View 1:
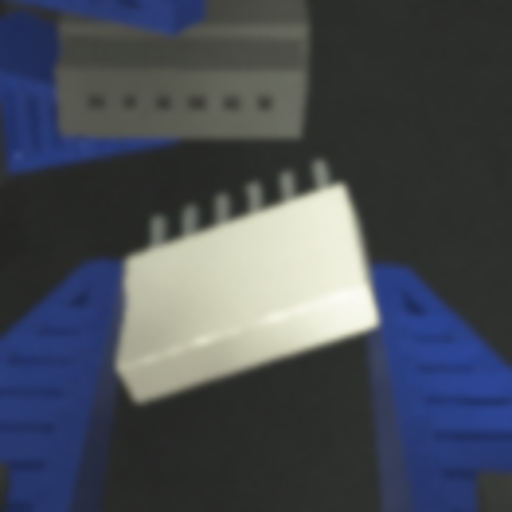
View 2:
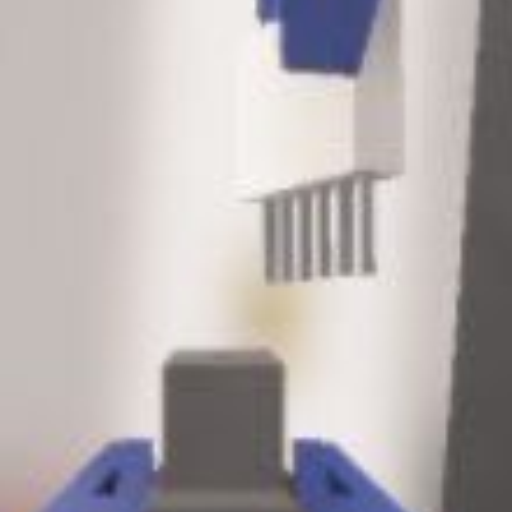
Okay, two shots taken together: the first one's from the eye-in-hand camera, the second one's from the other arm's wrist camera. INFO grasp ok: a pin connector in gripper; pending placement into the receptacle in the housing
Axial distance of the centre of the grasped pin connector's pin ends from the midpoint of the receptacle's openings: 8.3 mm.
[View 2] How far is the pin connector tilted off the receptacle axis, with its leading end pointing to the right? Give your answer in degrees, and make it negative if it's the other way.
0
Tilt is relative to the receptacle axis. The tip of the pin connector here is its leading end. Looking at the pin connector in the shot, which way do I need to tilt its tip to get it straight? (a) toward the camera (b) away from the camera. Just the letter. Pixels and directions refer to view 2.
b
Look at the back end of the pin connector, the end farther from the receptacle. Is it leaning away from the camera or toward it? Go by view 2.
Away
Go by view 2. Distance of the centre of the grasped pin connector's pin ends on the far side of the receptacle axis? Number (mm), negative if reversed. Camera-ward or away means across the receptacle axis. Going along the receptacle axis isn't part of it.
9
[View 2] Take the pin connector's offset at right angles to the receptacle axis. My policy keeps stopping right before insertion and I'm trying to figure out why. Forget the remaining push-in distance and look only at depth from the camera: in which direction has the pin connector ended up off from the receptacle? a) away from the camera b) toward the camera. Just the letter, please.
a
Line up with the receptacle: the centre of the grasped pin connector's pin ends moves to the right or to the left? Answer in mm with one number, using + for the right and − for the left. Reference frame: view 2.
-10
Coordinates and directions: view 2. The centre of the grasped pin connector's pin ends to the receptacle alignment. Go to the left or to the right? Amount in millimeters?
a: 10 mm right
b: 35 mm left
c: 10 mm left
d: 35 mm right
c
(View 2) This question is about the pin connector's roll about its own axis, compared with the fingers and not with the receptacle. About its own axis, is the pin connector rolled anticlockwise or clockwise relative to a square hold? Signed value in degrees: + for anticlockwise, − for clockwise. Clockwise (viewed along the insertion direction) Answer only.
22
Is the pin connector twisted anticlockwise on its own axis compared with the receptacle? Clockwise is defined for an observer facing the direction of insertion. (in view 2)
yes
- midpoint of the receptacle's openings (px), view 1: (180, 104)
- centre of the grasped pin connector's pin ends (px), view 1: (239, 194)
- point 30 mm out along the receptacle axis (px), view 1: (168, 221)
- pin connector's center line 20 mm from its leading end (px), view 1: (244, 282)
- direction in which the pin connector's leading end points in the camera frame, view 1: [-0.05, -0.44, 0.90]
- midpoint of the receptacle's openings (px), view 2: (222, 355)
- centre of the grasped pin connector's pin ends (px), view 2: (312, 280)
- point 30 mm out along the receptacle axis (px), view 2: (222, 82)
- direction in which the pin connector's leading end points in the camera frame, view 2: [-0.01, 0.99, -0.13]
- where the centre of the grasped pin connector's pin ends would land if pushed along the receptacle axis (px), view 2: (313, 351)
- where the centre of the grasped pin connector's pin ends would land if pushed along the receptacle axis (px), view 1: (239, 164)
